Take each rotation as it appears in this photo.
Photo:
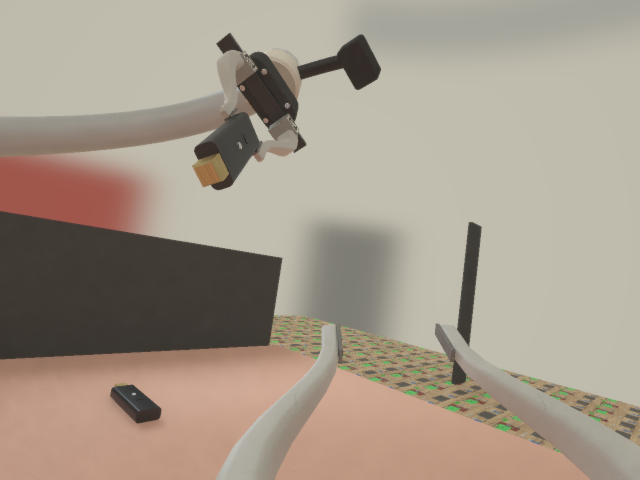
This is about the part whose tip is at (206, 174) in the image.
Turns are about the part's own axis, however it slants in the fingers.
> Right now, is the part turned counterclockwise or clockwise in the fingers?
Clockwise
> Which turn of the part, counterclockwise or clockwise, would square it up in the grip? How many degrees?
14 degrees counterclockwise
